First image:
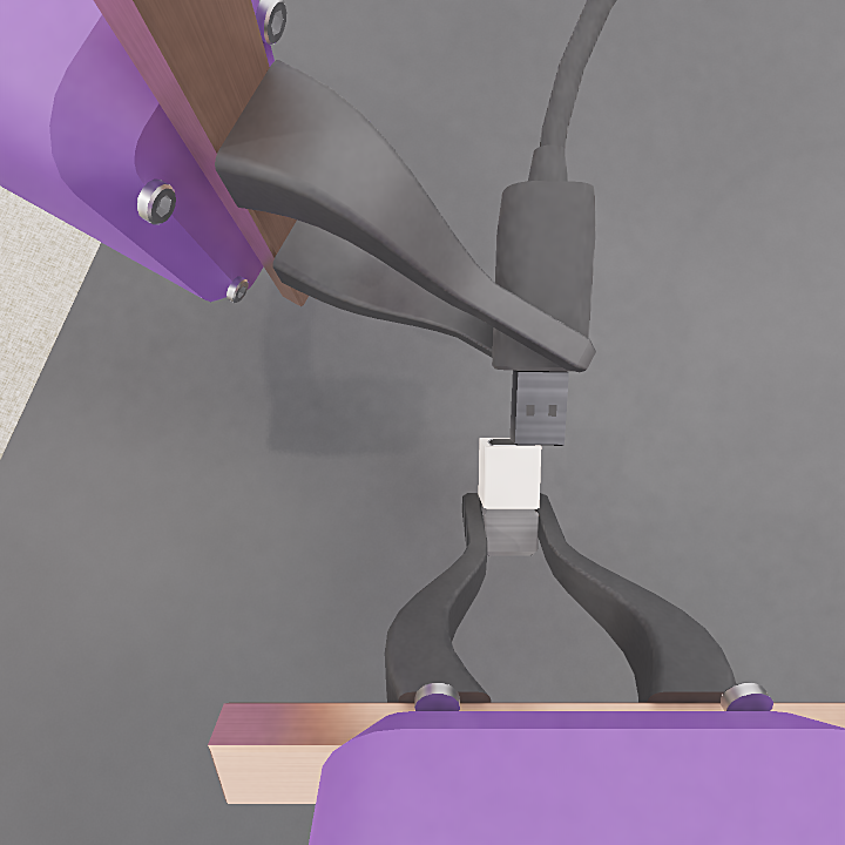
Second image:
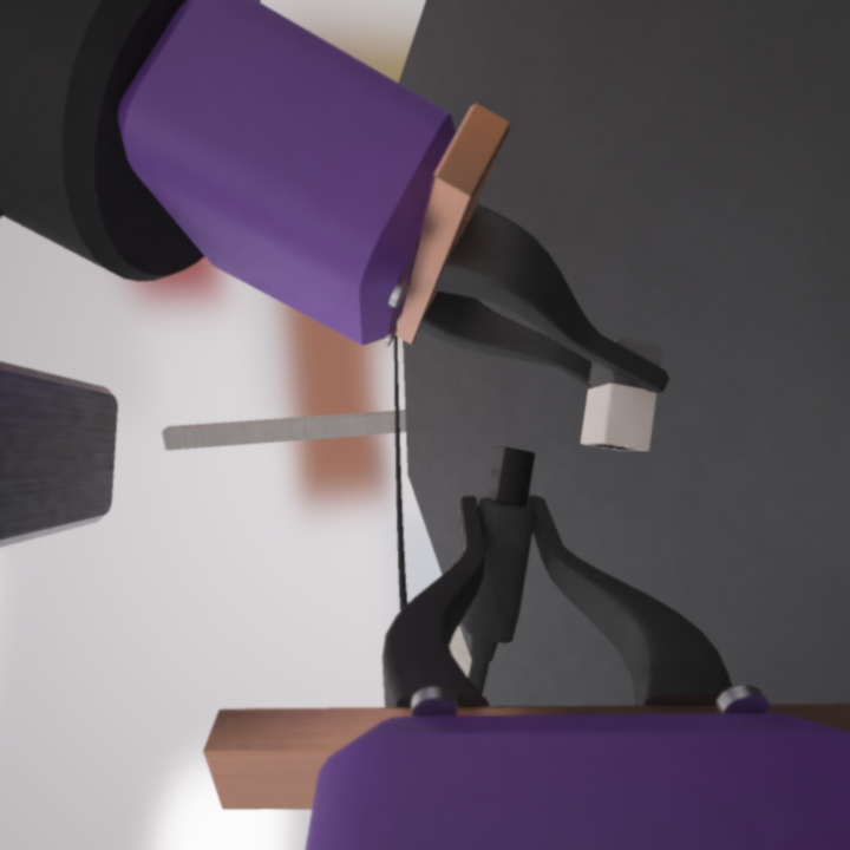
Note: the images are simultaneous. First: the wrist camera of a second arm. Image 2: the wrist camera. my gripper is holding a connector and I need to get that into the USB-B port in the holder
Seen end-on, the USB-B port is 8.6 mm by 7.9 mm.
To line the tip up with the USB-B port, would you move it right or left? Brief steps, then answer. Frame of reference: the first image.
Tip at (534, 441), USB-B port at (508, 442)
Gap along the axis ≈ 4.2 mm
Pushed straight in, it lands at (533, 466)
Its miss has a component of 24.8 px right
Scale that way ≈ 5.3 px/mm
Offset = 24.8 / 5.3 = 4.7 mm
Answer: Left
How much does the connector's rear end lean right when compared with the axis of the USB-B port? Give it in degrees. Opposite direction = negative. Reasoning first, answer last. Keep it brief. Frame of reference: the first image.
Tip at (534, 441)
30 mm back along its center line: (543, 256)
If it were straight, that would be at (540, 256)
The difference has a component of 3.3 px right
At about 6.47 px/mm, that's 3.3 / 6.47 = 0.5 mm
Its rear end leans asin(0.5 / 30) = 1° that way, so its tip points left
Answer: 1
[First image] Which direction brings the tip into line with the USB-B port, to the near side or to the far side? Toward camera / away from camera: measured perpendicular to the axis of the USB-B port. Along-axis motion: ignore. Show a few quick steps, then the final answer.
The first image: tip at (534, 441), USB-B port at (508, 442)
The second image: tip at (515, 449), USB-B port at (613, 447)
Let g be the gap along the axis, d the offset away from the first image's camera, and s the offset to the right in the first image
s ≈ 4.7 mm
In the first image it looks 0.3 mm out along the axis: 0.98 g + 0.18 d = 0.3
In the second image it looks -19.8 mm across the axis (right is positive): 0.77 d - 0.63 s = -19.8
Solving: g = 4.3 mm, d = -21.9 mm
Answer: Far side
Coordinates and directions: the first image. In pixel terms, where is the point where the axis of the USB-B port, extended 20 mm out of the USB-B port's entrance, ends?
(511, 348)
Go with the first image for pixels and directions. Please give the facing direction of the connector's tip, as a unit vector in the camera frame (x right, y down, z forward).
[-0.02, 0.99, 0.15]
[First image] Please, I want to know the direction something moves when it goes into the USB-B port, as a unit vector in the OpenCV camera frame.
[0.00, 0.99, 0.14]
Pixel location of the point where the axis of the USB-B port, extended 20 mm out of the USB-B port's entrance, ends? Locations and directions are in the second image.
(601, 535)
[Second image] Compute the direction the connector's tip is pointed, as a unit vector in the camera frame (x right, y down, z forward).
[0.17, -0.98, 0.06]
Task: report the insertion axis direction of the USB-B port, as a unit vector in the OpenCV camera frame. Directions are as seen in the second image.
[0.16, -0.98, 0.07]
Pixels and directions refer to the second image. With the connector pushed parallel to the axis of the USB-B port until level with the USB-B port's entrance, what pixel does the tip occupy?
(518, 430)
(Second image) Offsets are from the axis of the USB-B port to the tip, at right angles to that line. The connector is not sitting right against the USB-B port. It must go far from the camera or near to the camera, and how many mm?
Far from the camera, by 8.4 mm.
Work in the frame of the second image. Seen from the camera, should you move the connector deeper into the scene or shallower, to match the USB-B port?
Deeper
